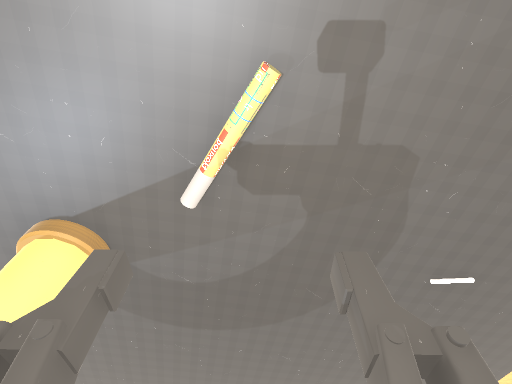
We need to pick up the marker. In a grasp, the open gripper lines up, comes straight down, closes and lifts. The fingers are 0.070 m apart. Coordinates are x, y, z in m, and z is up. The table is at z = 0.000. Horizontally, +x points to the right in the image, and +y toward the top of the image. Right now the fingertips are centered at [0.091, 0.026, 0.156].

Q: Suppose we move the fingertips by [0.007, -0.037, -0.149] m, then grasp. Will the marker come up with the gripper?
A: No.

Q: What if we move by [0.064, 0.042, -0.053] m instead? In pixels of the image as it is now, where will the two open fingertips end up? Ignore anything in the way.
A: [307, 96] and [476, 97]

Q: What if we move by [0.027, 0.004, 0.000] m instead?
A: [207, 255] and [415, 257]

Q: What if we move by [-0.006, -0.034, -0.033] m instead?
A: [160, 258] and [296, 260]

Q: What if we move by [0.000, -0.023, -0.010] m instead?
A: [152, 282] and [318, 283]
